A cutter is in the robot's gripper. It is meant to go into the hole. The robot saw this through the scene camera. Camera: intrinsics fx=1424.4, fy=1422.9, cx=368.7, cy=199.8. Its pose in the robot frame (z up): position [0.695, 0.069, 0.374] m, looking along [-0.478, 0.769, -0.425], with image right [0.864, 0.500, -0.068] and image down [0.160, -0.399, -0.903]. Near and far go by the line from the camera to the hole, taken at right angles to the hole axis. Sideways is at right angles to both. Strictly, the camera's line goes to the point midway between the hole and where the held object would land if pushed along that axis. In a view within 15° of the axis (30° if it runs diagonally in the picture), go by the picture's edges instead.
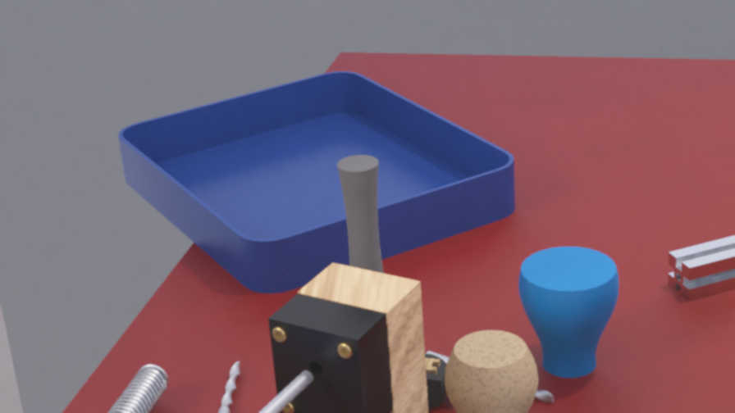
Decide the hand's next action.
It's lined up and straight, so push it straight in.
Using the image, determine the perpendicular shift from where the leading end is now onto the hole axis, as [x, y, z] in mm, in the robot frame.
[0.1, 0.0, 0.2]
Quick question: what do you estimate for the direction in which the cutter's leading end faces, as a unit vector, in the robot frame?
[0.00, 1.00, 0.00]
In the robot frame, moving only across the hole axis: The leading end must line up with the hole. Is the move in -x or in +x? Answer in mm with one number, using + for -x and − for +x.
0
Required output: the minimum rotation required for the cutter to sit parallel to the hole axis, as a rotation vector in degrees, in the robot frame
[0, 0, 0]
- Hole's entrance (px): (315, 368)
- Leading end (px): (308, 375)
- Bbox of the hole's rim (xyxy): [309, 361, 322, 374]
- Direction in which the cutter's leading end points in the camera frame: [0.50, -0.40, 0.77]
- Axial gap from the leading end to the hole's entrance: 6 mm
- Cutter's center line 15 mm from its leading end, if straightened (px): (287, 395)
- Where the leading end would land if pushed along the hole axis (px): (315, 368)
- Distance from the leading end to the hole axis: 0 mm
